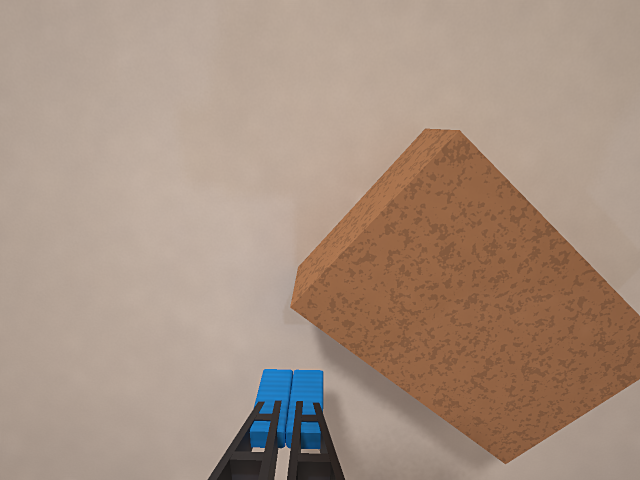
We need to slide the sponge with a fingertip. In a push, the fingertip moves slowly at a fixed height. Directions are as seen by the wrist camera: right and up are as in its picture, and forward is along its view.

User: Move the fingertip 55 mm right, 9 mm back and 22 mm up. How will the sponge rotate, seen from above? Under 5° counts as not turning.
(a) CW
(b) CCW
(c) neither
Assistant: c
